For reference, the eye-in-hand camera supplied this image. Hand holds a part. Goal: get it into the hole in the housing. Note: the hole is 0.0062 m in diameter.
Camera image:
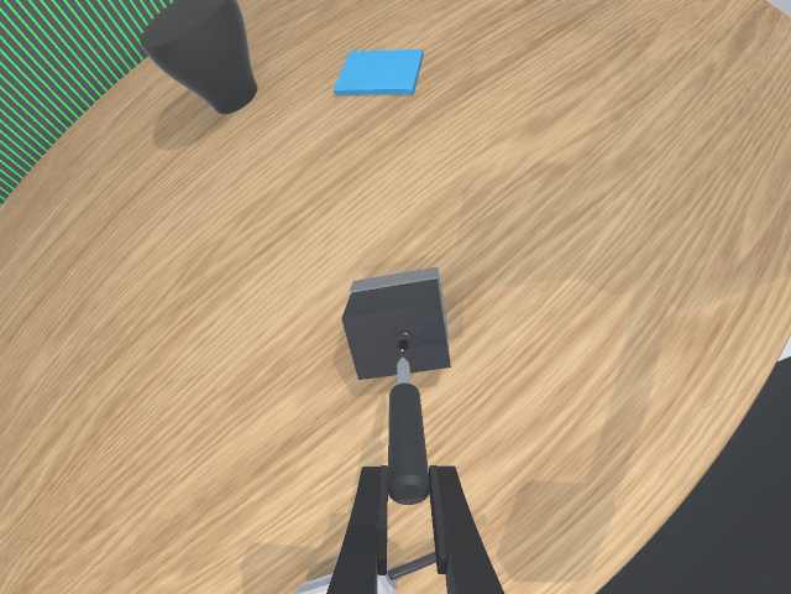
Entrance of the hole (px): x=403, y=345
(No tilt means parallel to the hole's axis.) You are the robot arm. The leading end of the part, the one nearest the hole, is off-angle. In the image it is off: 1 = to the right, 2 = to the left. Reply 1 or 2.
2
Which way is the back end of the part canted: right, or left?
It's canted right.
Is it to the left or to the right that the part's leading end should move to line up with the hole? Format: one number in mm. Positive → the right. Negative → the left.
-0.1
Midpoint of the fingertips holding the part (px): x=408, y=474
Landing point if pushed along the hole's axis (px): x=403, y=345
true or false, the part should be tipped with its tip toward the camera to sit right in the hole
true
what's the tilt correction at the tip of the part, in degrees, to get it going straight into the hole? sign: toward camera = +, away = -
+6°
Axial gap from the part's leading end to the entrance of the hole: 12.4 mm
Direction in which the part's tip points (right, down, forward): [0.00, -0.28, 0.96]
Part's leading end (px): x=402, y=357
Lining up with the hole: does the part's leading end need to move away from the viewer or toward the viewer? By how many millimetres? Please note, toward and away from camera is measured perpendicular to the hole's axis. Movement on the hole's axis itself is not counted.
0.0 mm
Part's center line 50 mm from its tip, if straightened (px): x=398, y=423
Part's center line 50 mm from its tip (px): x=405, y=412
